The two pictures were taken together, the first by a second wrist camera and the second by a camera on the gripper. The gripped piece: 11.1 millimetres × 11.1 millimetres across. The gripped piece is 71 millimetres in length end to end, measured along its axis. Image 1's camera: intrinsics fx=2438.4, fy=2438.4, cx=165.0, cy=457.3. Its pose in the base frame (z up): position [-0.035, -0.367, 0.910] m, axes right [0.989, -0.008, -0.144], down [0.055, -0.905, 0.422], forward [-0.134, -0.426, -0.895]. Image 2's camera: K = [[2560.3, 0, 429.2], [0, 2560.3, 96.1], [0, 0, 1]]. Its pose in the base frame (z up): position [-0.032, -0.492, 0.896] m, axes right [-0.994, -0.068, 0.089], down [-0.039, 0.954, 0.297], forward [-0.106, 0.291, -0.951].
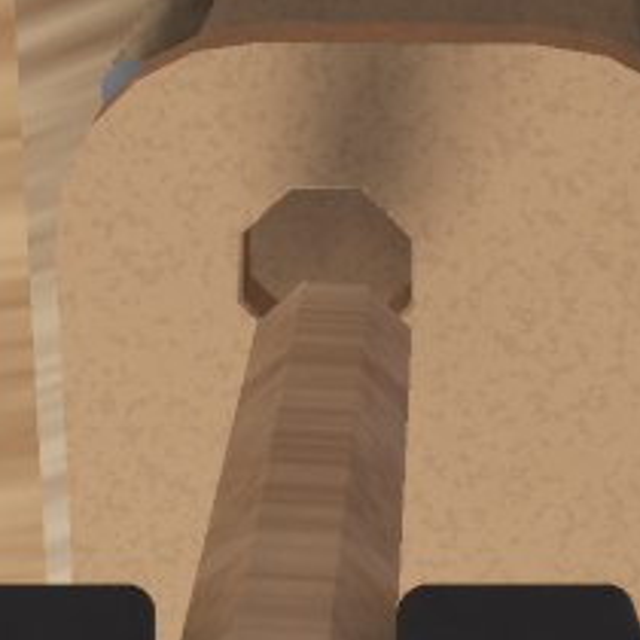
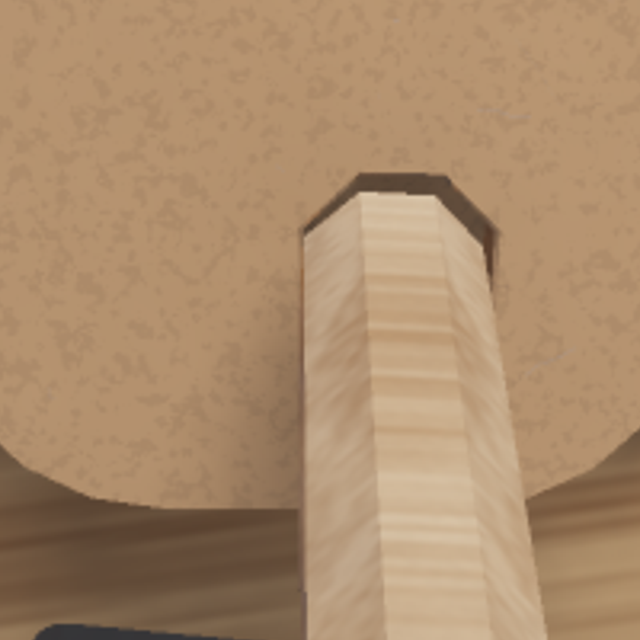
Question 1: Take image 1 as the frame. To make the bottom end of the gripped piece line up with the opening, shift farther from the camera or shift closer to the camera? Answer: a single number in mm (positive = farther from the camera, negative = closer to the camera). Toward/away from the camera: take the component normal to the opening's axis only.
-2.8
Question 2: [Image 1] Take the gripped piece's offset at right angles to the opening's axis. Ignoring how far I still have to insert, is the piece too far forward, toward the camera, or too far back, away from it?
It's too far back.
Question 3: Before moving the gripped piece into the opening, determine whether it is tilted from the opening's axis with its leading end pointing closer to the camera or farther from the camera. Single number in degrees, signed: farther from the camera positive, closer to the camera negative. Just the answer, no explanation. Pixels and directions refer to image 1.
4
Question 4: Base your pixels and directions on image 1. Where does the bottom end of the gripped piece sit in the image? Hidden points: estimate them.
(333, 354)
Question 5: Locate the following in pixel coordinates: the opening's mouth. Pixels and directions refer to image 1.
(326, 270)
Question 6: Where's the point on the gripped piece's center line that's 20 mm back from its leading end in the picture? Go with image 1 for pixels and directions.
(319, 454)
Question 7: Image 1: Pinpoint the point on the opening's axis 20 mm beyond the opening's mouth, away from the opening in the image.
(300, 375)
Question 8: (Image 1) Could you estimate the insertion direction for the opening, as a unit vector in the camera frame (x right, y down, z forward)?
[0.14, -0.42, 0.89]
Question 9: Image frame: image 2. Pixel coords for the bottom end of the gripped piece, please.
(390, 272)
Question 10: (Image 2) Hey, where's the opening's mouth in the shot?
(397, 268)
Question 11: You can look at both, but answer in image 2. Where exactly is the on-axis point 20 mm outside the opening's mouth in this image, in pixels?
(424, 392)
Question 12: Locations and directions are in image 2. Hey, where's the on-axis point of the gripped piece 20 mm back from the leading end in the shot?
(403, 426)
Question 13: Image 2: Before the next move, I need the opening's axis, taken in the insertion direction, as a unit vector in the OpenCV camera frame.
[-0.09, -0.30, 0.95]
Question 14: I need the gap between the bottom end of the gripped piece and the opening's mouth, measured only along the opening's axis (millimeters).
8.7
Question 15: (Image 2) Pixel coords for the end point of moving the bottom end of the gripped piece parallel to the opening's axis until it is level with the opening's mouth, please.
(380, 224)
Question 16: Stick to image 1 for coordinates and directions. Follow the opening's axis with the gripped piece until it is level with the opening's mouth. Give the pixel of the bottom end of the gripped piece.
(343, 309)
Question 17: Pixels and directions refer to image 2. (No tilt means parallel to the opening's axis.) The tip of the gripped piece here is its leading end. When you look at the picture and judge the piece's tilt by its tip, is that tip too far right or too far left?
The tip is too far right.
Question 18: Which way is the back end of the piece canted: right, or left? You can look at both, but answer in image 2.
It's canted left.
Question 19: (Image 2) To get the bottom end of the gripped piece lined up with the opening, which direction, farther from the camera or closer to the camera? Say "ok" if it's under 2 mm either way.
farther
